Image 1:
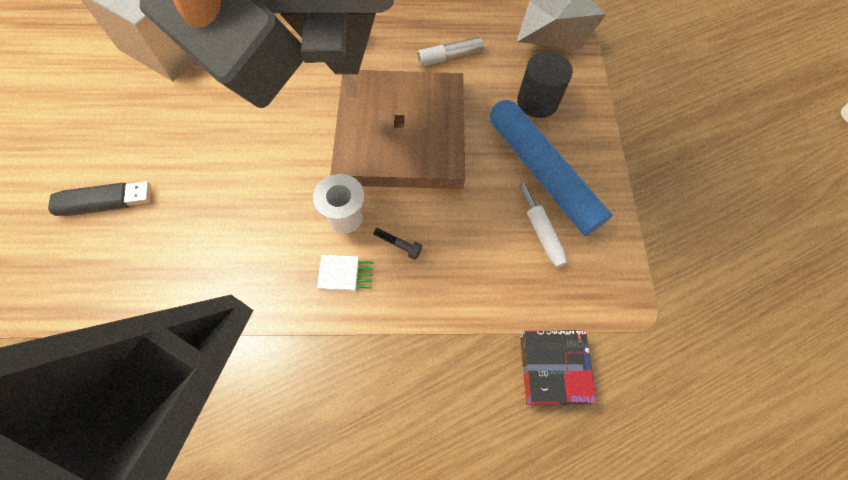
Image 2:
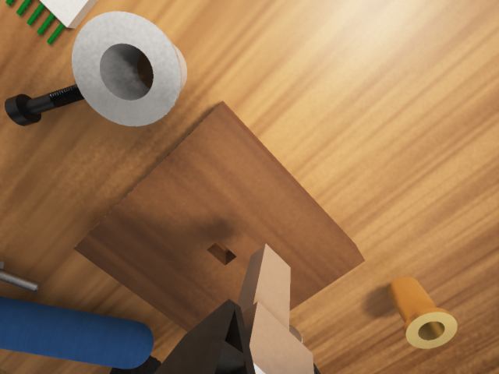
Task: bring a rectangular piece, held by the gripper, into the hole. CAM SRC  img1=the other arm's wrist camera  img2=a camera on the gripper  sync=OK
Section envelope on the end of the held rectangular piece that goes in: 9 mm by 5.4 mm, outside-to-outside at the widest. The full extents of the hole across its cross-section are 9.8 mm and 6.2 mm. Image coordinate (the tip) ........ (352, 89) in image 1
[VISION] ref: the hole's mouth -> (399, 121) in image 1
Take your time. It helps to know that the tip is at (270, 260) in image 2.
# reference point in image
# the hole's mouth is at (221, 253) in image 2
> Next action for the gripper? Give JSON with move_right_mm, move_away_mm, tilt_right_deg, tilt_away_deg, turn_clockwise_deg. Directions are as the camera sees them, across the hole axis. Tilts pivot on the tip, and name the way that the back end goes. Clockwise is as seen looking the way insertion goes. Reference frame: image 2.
{"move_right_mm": -15.0, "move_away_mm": 19.7, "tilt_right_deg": 9, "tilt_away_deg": 7, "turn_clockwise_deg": 3}
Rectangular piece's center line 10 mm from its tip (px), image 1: (350, 79)
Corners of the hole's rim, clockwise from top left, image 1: (394, 114), (404, 115), (404, 128), (393, 127)
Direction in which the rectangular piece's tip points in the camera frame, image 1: [-0.04, 0.22, 0.98]
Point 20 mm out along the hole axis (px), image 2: (216, 291)
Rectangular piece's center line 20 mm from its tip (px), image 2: (262, 312)
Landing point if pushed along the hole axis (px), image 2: (265, 208)
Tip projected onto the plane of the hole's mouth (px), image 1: (358, 124)

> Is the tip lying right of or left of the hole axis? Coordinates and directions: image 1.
Left

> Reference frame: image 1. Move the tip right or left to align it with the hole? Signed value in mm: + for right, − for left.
25
